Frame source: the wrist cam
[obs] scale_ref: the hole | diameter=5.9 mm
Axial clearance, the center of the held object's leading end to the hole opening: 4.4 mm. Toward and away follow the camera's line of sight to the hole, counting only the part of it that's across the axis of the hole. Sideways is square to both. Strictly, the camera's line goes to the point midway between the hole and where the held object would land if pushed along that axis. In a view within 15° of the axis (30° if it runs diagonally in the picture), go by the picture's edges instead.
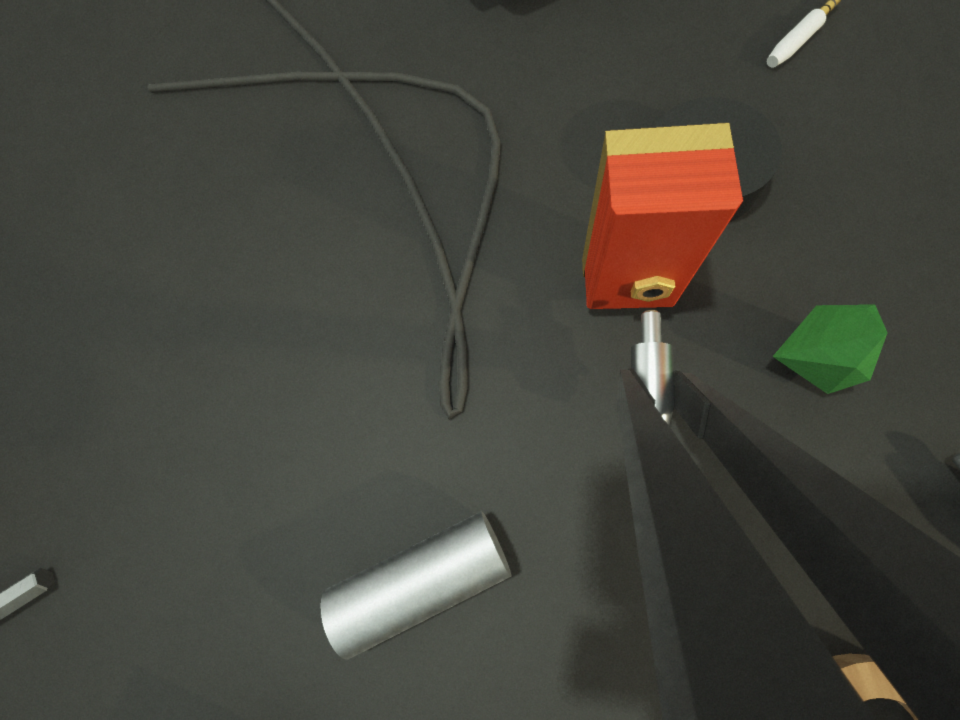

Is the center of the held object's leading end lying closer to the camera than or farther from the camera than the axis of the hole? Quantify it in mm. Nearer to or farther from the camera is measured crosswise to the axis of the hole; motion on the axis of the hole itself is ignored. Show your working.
Leading end at (650, 312), hole at (652, 293)
Gap along the axis ≈ 4.4 mm
Pushed straight in, it lands at (649, 298)
Its miss has a component of 5.0 px farther from the camera
Scale that way ≈ 1.39 px/mm
Offset = 5.0 / 1.39 = 3.6 mm
Answer: farther, 3.6 mm
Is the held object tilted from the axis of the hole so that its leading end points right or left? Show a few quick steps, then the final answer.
Leading end at (650, 312)
20 mm back along its center line: (652, 377)
If it were straight, that would be at (657, 376)
The difference has a component of 5.1 px left
At about 3.7 px/mm, that's 5.1 / 3.7 = 1.4 mm
Its tail end leans asin(1.4 / 20) = 4° that way, so its leading end points right
Answer: right
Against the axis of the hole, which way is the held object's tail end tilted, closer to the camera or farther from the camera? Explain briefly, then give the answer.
If it were straight, the held object would be seen about 67° from end-on
It's seen about 70° from end-on
Its tail end leans 70 - 67 = 3° farther from the camera, so its leading end points closer to the camera
Answer: farther
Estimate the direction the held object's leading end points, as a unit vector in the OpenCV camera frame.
[0.06, -0.97, 0.24]
